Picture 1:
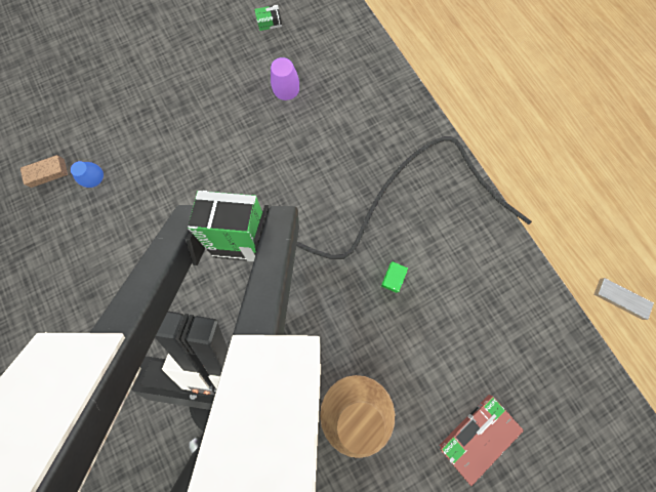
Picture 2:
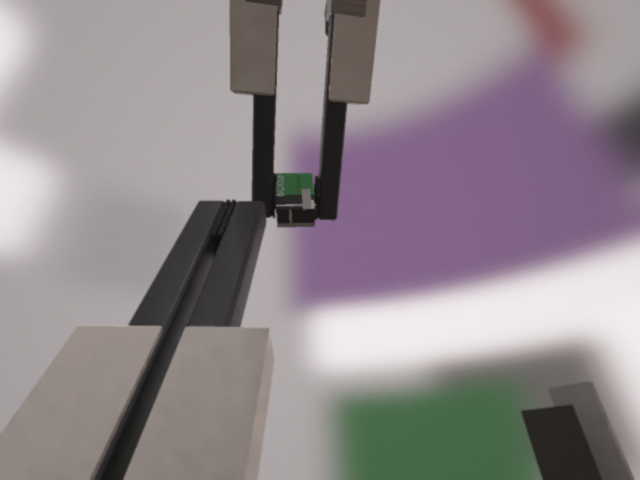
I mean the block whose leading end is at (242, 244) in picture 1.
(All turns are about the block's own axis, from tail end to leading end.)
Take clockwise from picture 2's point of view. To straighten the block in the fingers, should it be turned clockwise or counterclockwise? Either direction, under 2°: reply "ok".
clockwise
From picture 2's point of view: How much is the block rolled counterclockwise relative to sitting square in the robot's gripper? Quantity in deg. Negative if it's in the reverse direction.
5
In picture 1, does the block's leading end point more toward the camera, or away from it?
away
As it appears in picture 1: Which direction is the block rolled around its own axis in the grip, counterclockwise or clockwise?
clockwise
